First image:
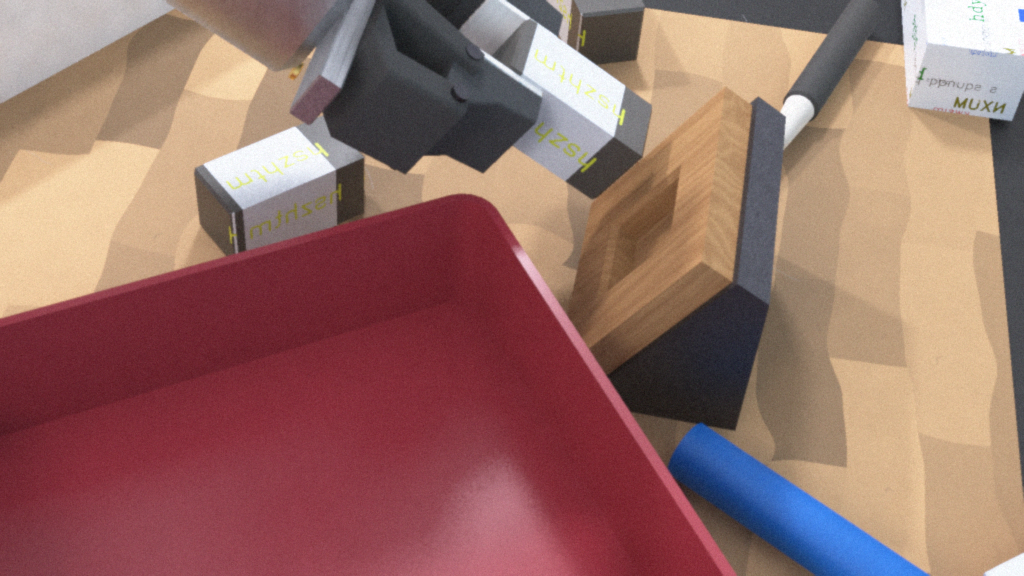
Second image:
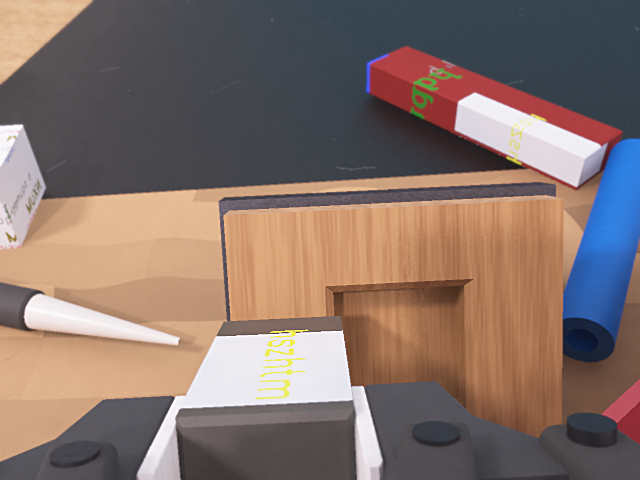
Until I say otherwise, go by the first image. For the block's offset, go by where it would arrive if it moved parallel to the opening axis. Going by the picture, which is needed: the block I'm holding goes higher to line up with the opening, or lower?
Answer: lower
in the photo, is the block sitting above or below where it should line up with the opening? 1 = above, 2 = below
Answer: 1
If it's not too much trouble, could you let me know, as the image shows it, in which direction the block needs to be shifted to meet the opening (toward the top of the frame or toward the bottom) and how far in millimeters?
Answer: Toward the bottom of the frame, 14.3 mm
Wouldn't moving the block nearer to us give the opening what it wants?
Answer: Yes
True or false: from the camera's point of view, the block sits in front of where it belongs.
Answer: False
